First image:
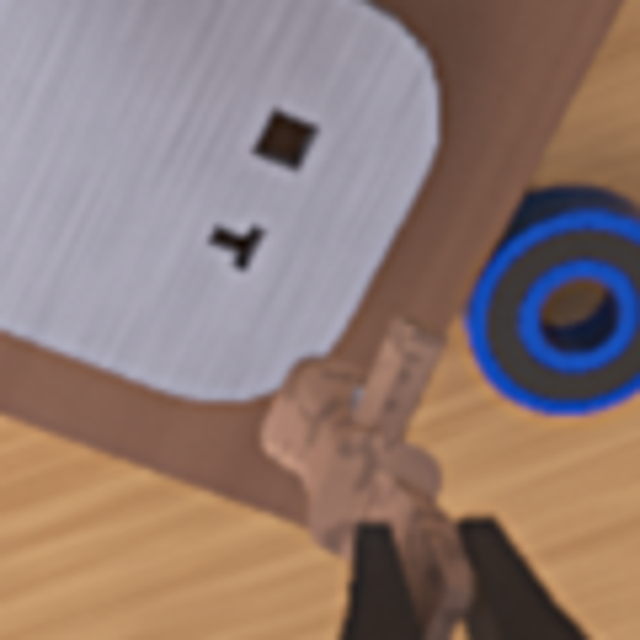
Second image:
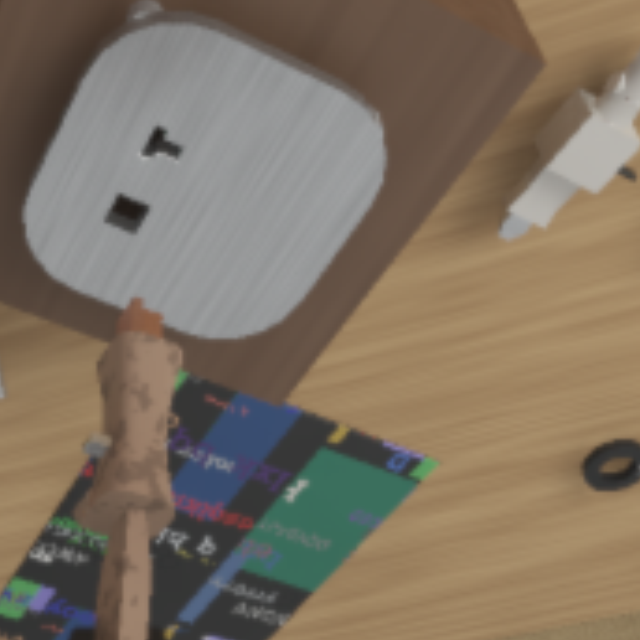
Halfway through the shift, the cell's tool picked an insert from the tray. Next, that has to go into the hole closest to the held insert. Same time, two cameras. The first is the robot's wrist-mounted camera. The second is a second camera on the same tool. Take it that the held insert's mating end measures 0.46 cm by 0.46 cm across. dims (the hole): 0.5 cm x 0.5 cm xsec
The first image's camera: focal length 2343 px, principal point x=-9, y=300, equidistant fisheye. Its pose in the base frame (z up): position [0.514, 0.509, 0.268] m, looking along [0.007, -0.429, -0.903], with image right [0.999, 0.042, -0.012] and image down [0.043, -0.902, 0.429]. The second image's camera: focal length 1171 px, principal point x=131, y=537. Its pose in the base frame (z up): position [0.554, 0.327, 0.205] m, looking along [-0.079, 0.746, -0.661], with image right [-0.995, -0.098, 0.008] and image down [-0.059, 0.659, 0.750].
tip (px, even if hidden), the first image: x=307, y=390
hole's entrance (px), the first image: x=234, y=243
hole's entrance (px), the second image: x=164, y=147
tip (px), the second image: x=143, y=312
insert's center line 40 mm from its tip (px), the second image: x=122, y=602
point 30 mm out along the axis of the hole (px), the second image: x=170, y=274
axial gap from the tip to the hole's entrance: 35.5 mm
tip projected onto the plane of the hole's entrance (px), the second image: x=139, y=158
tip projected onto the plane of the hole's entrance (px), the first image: x=269, y=226
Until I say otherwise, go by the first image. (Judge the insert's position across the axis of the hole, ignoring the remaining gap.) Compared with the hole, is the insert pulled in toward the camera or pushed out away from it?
Pulled in
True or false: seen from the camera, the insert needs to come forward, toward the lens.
False
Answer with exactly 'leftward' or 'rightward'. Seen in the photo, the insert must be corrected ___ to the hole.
leftward
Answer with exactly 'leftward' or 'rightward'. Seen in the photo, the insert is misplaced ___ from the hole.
rightward
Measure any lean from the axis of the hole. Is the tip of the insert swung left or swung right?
It's swung left.
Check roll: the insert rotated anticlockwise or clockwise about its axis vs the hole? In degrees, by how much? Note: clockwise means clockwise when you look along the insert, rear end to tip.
Hard to tell from this view: probably between 7° clockwise and 23° anticlockwise. A closer look or another angle would help.
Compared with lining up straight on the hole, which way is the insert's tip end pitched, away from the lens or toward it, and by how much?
Away from the lens, 10°
